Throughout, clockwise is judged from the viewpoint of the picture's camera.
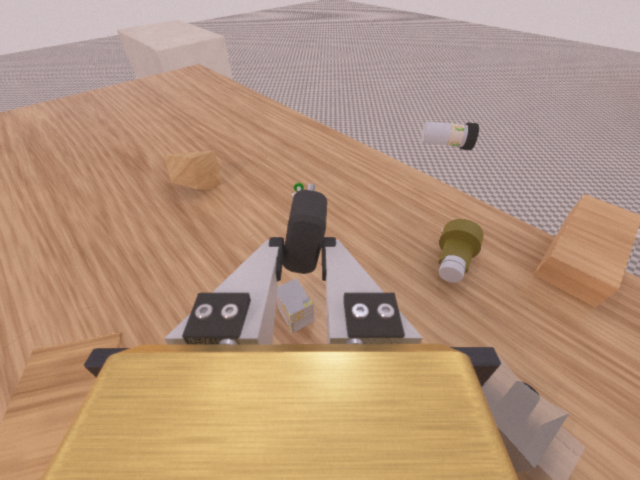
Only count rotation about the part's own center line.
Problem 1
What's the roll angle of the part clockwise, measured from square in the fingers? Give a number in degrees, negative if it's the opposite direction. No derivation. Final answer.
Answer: 10

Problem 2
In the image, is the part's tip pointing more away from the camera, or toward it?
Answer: Away
